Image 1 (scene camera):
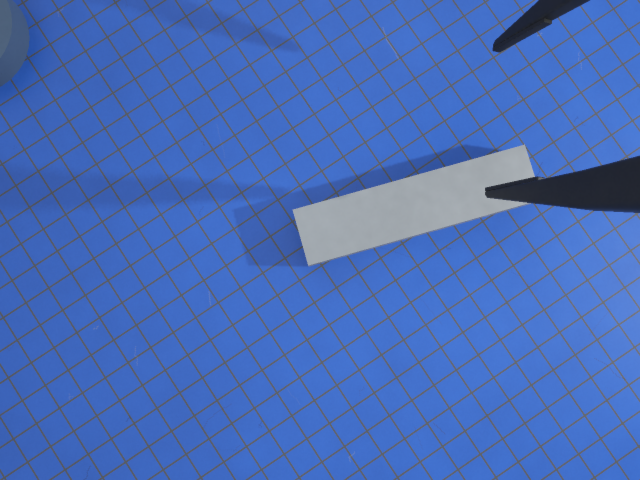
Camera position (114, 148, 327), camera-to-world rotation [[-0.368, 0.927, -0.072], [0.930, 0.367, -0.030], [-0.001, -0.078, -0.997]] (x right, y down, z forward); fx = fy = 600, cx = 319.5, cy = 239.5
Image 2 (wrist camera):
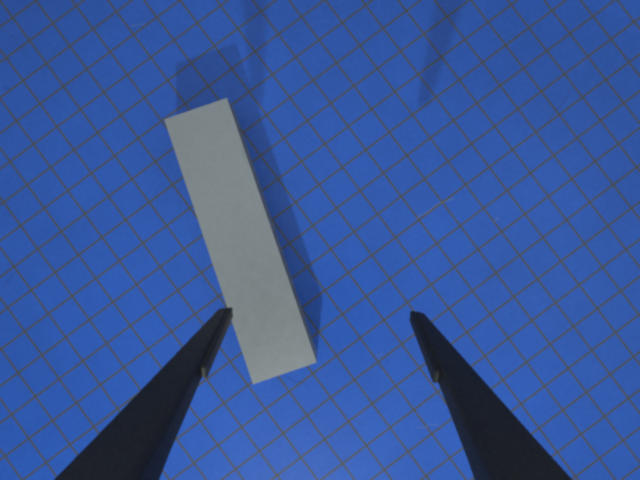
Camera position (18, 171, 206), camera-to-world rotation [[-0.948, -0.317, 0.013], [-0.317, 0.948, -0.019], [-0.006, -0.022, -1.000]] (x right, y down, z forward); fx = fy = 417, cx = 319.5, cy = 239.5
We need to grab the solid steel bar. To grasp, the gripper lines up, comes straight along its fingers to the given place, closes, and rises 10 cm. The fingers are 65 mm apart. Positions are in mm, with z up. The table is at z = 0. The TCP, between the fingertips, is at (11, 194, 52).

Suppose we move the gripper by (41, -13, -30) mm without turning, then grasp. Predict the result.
The fingers miss it, and close on air.
